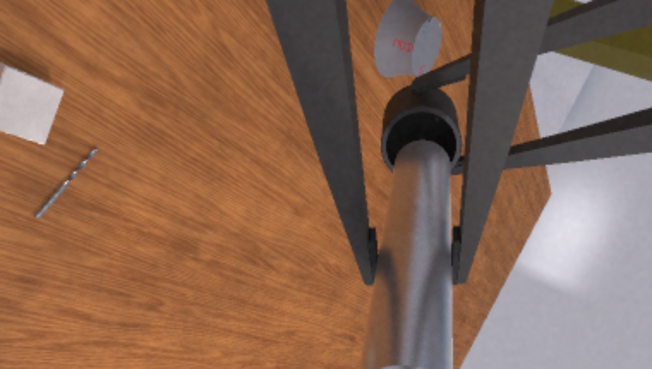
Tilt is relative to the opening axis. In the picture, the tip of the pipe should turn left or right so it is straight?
left
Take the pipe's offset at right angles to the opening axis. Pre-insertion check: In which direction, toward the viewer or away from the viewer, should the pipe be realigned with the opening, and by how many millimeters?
Toward the viewer, 6 mm
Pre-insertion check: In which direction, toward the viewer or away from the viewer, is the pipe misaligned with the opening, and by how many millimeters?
Away from the viewer, 6 mm
